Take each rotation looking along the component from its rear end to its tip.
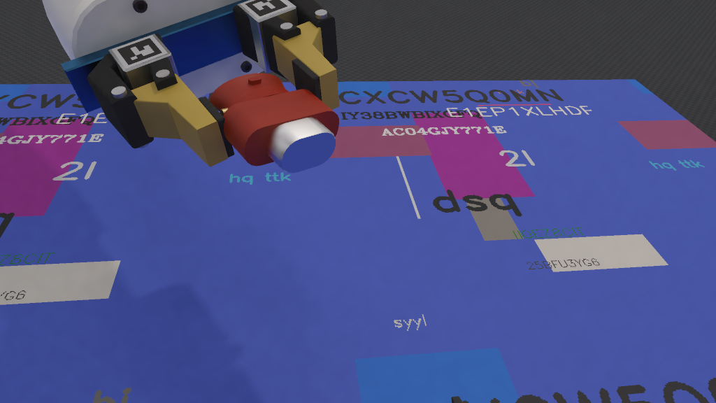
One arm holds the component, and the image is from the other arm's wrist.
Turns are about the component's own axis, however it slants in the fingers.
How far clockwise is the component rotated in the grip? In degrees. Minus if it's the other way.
-13
